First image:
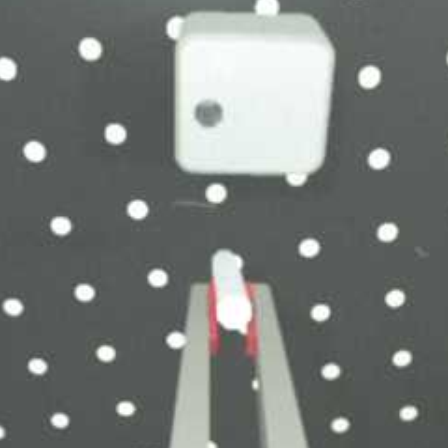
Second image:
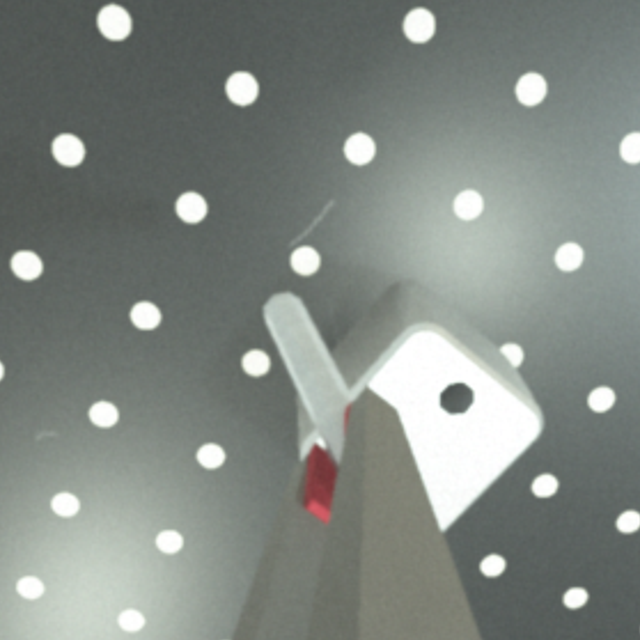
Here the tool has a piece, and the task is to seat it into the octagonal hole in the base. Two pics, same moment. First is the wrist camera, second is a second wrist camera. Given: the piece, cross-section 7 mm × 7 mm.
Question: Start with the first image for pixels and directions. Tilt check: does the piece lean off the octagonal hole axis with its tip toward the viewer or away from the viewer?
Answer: away
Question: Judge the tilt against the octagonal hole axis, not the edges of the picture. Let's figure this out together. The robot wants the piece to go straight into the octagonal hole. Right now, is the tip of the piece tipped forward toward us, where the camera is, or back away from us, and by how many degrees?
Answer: Back away from us, 18 degrees.
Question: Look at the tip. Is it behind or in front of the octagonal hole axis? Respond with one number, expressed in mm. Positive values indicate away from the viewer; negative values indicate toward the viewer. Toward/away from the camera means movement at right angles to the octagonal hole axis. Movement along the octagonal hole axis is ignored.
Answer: 43
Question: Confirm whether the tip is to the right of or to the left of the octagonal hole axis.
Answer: right
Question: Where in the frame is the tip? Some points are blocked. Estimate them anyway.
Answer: (224, 262)
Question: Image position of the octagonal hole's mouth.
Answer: (208, 113)
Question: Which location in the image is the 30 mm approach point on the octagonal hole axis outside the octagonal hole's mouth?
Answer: (209, 150)
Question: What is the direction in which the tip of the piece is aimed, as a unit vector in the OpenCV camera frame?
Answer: [-0.01, -0.22, 0.98]
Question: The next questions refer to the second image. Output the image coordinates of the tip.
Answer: (282, 309)
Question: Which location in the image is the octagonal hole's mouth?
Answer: (456, 398)
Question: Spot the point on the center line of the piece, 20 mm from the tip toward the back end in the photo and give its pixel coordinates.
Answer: (311, 367)
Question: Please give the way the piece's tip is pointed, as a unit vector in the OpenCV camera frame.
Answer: [-0.33, -0.61, 0.73]
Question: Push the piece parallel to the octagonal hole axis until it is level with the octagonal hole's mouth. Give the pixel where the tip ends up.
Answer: (282, 295)
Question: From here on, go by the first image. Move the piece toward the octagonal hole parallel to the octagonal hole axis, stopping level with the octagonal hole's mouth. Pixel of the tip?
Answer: (223, 249)
